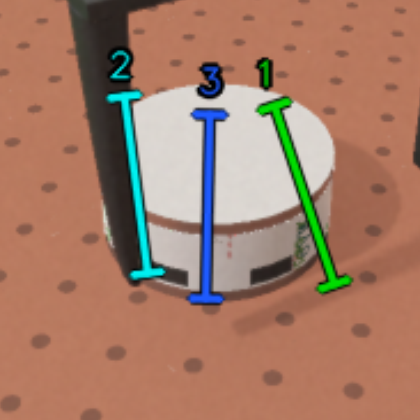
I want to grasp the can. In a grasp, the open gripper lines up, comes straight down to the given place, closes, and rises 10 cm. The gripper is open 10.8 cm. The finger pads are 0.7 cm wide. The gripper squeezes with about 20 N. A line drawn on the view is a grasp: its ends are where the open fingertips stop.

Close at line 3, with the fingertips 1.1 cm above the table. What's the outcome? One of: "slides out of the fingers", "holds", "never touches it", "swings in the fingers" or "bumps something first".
holds
